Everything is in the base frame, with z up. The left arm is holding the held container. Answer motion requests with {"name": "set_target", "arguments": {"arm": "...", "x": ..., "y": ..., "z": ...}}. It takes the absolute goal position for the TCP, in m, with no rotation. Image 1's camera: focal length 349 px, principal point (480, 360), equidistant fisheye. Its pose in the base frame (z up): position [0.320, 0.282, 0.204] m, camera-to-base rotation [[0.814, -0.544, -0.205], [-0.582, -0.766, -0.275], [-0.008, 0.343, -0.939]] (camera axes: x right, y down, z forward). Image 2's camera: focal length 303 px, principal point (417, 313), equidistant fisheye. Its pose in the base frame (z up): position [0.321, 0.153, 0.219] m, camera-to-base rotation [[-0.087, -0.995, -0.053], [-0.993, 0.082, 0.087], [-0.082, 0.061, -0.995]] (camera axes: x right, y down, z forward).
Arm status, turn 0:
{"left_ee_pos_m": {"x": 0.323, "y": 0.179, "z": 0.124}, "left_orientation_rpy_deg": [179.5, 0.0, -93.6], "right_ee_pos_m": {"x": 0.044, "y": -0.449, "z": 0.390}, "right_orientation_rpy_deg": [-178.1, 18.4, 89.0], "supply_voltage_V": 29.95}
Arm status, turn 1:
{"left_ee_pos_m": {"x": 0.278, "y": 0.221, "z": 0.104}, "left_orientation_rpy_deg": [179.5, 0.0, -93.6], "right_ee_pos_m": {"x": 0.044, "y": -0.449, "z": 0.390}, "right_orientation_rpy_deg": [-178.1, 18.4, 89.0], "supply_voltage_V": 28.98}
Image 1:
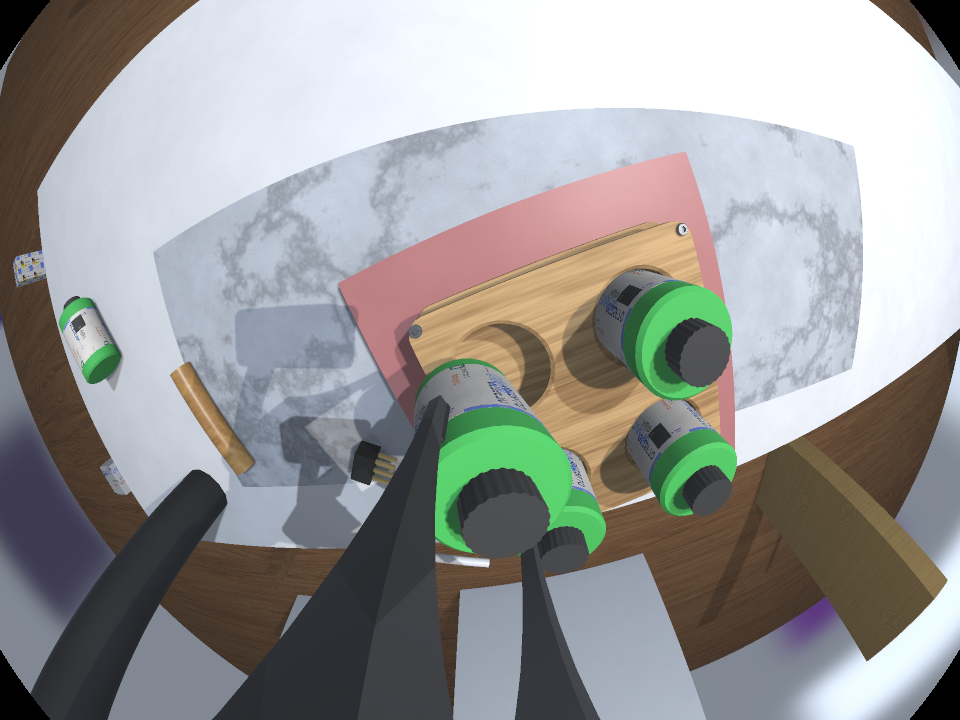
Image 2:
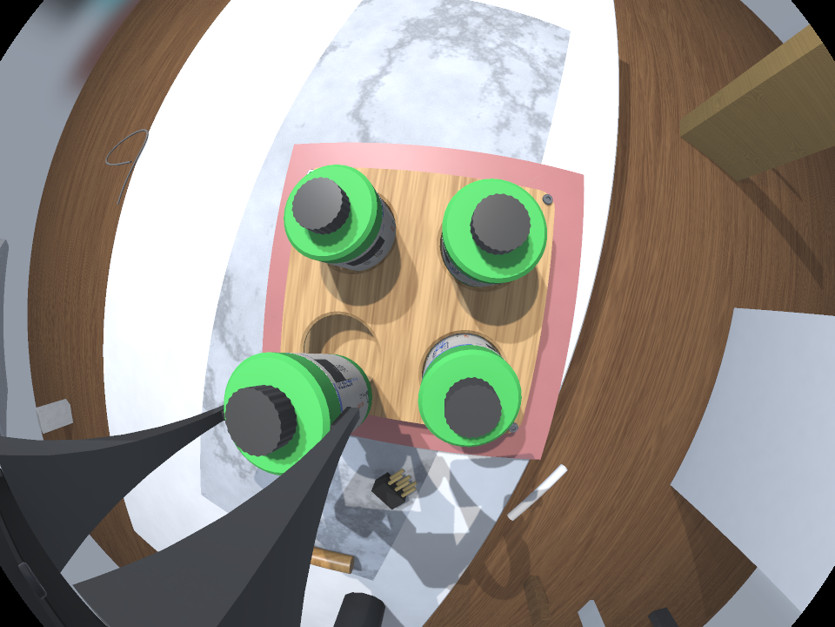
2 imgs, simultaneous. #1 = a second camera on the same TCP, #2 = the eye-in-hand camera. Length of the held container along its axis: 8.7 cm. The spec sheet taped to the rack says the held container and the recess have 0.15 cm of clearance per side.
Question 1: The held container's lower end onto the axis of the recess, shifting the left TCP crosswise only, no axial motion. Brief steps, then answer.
Now at {"x": 0.278, "y": 0.221, "z": 0.104}
Move by {"x": 0.021, "y": -0.001, "z": 0.000}
x: 0.278 + 0.021 = 0.299
y: 0.221 - 0.001 = 0.220
z: 0.104 + 0.000 = 0.104
So: {"name": "set_target", "arguments": {"arm": "left", "x": 0.299, "y": 0.220, "z": 0.104}}
